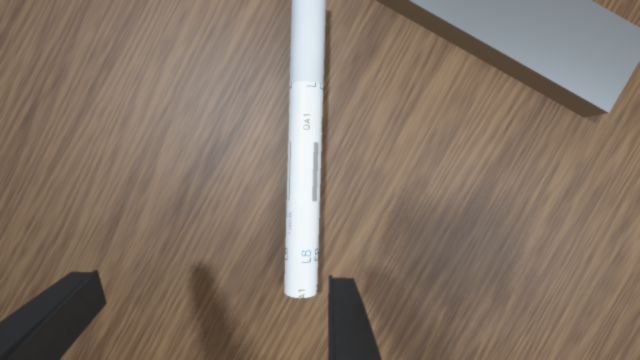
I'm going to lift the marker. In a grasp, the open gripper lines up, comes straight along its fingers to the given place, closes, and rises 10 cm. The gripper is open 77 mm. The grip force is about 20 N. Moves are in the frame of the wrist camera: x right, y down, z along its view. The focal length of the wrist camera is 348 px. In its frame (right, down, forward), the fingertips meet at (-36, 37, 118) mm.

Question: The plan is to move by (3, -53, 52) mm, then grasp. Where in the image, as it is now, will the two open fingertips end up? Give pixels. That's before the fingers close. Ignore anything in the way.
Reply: (174, 146) and (330, 149)

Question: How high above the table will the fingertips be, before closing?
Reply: 5 mm

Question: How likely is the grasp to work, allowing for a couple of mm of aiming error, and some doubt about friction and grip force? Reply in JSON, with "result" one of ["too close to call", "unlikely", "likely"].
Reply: {"result": "likely"}
